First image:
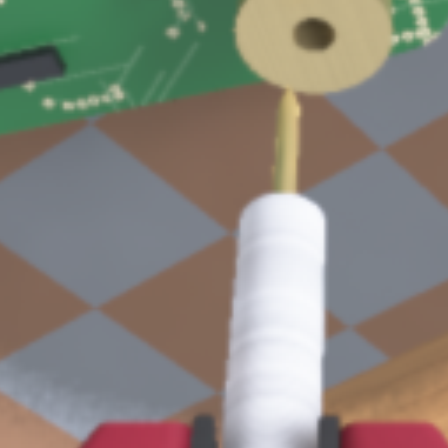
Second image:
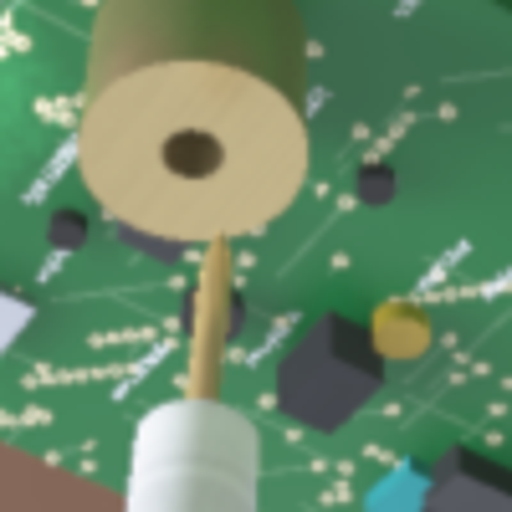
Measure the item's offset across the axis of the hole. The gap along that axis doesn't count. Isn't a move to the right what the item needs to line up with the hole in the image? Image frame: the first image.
Yes
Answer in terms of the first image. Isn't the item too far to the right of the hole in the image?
No
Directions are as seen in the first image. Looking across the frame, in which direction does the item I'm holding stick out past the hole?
To the left.
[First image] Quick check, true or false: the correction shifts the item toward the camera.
True
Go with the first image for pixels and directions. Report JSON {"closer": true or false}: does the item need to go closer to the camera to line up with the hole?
{"closer": true}
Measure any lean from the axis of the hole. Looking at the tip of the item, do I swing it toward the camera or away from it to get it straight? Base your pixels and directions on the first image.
Toward
